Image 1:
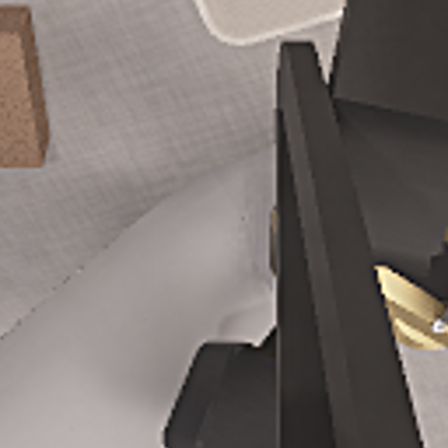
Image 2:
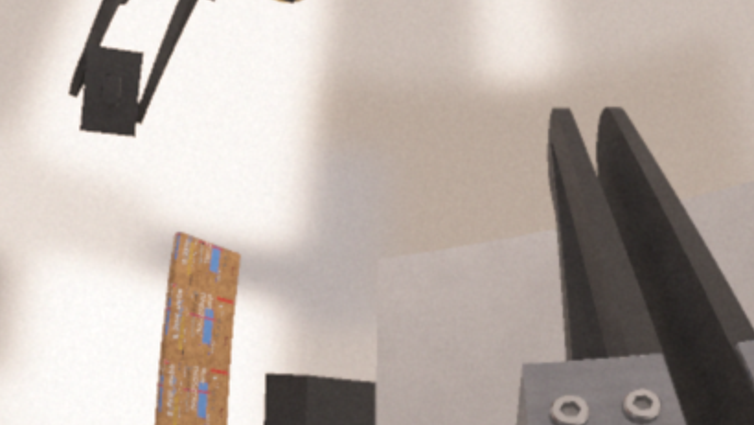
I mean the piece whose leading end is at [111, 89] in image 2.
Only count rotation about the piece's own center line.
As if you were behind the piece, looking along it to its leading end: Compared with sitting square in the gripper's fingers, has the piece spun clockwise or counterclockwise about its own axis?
Clockwise

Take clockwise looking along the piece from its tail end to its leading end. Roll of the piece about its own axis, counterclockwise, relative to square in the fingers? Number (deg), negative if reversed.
-15

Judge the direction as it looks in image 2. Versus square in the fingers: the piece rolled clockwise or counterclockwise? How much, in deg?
15° counterclockwise
